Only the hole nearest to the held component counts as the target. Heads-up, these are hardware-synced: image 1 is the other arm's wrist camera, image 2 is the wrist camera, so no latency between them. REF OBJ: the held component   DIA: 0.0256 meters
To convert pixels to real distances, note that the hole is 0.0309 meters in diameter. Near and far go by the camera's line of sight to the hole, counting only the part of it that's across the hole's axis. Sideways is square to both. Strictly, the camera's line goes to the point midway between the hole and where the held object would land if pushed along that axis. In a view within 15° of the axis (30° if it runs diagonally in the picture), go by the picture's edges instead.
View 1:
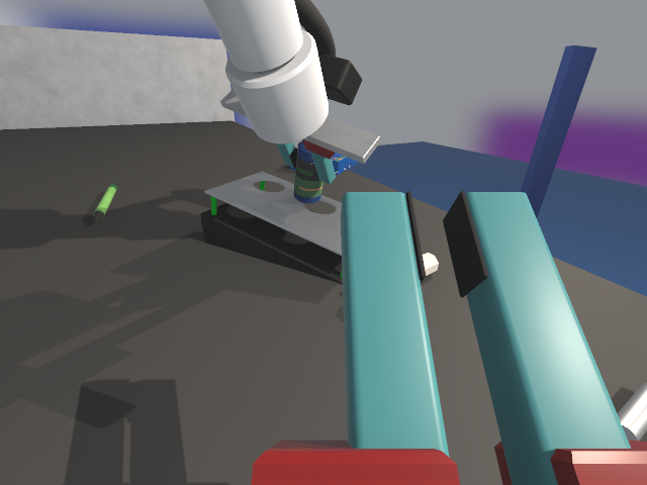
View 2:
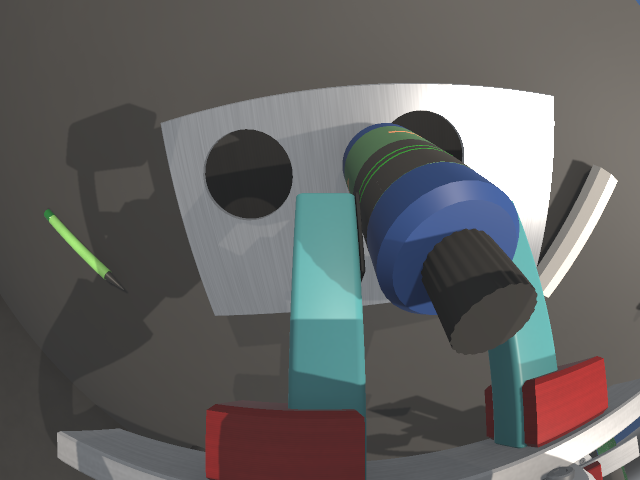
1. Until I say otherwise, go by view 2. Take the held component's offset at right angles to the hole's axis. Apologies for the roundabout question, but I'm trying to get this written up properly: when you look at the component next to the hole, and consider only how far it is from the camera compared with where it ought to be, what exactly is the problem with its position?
It's too close to the camera

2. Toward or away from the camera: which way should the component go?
Away from the camera

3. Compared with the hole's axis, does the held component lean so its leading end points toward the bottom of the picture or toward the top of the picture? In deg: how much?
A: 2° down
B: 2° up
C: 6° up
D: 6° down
C

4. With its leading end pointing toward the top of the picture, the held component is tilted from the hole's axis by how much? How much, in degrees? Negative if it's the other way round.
6

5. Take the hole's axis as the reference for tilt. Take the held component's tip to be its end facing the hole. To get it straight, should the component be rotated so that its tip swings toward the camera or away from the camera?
Away from the camera

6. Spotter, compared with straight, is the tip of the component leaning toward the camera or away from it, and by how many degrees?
Toward the camera, 6°

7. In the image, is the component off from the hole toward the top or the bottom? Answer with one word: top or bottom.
bottom

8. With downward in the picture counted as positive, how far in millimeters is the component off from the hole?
+8 mm

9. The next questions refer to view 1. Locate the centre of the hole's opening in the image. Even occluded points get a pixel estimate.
[319, 206]

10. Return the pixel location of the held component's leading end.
[307, 197]

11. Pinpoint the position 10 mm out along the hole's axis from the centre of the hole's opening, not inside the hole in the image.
[321, 196]

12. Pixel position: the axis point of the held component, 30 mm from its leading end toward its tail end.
[310, 168]

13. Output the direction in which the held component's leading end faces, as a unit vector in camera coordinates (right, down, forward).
[-0.14, 0.75, 0.65]

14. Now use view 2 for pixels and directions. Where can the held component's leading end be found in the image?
[383, 162]

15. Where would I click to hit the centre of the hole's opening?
[423, 157]

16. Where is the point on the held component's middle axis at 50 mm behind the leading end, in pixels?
[455, 259]

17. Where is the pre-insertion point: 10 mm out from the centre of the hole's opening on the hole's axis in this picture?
[434, 161]

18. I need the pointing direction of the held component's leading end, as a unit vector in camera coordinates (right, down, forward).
[-0.04, -0.53, 0.85]

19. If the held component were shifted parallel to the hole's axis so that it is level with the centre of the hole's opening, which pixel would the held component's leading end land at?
[380, 161]

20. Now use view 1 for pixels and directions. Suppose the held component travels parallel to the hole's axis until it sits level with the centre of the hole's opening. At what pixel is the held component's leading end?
[306, 200]

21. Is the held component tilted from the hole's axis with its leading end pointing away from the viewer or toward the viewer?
Away
